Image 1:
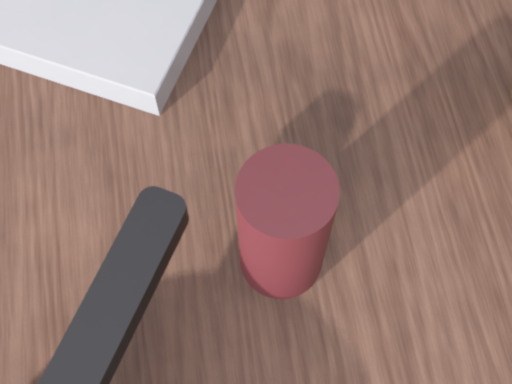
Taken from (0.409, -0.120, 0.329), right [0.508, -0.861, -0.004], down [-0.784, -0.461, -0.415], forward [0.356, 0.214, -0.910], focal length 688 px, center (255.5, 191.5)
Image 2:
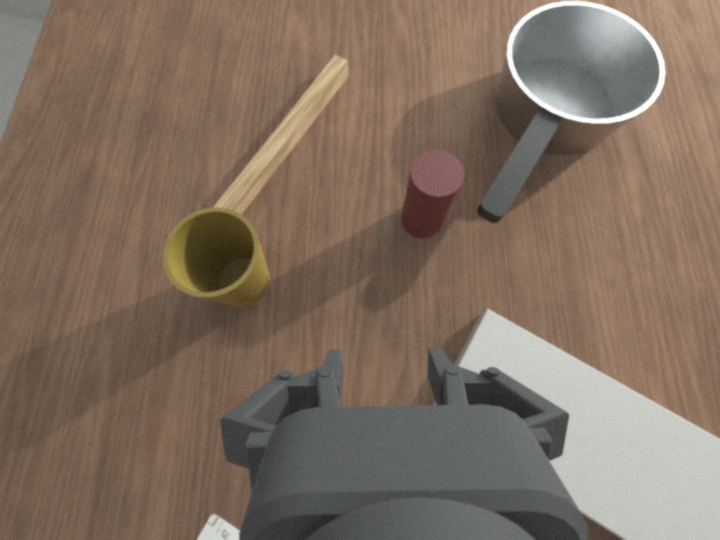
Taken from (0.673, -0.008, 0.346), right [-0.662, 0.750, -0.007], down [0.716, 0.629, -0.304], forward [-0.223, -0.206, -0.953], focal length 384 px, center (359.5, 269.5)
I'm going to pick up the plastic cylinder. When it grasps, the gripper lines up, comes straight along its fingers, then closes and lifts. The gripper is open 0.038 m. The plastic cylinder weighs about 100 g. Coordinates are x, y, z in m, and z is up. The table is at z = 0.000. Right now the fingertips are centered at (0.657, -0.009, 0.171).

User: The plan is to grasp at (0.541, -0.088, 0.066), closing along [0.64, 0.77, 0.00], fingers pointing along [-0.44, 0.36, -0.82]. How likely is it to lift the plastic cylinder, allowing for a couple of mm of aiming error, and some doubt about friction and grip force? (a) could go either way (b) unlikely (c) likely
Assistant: b
